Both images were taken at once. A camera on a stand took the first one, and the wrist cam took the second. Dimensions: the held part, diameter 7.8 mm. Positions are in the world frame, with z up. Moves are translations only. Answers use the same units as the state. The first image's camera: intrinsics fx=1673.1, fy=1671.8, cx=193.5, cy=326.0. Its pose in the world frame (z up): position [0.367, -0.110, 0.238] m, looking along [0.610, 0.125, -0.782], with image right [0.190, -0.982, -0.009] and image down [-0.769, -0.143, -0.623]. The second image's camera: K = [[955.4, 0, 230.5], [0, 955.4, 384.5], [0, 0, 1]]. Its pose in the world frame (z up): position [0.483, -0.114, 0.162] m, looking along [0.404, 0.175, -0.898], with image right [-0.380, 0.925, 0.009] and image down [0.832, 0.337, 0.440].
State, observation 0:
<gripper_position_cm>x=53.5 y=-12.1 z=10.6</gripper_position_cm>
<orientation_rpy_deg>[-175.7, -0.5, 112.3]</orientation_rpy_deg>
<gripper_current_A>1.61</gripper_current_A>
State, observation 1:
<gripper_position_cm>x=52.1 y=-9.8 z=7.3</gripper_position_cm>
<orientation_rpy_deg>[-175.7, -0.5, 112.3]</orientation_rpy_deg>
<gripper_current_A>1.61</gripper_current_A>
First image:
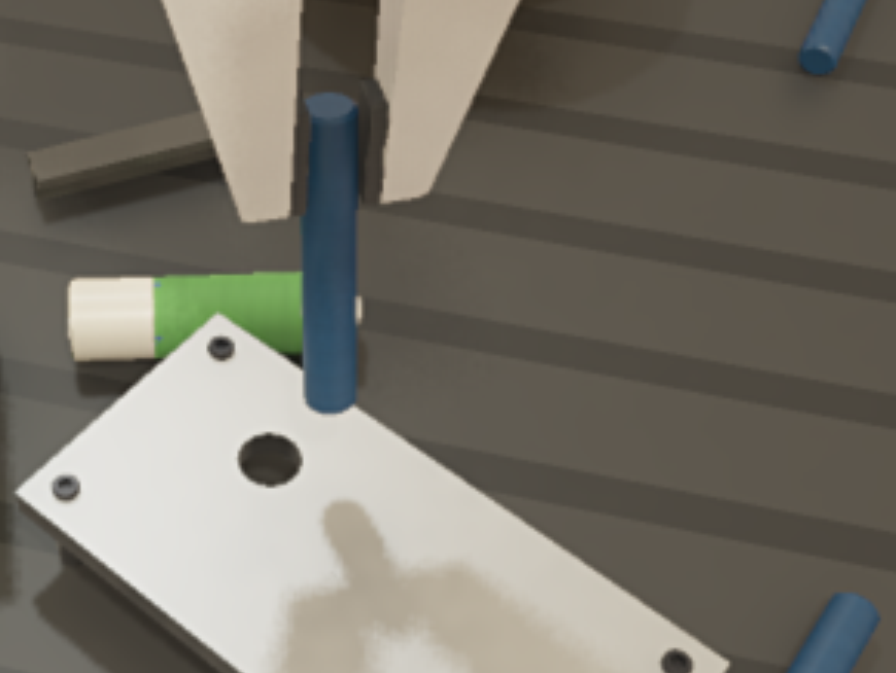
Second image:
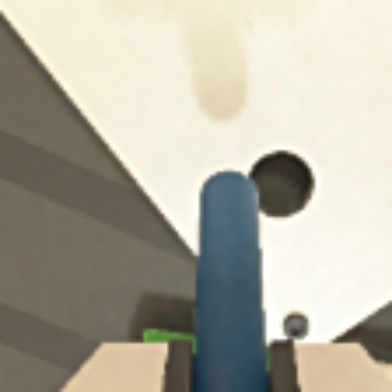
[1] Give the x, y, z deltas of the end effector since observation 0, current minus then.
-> x=-1.4 y=2.3 z=-3.3
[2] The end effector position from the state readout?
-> x=52.1 y=-9.8 z=7.3
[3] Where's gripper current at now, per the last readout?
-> 1.61 A
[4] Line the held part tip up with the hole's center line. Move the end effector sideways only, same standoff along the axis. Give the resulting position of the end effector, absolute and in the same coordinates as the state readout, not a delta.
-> x=52.1 y=-8.9 z=7.3
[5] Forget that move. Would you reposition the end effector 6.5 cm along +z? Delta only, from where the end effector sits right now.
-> x=0.0 y=0.0 z=6.5
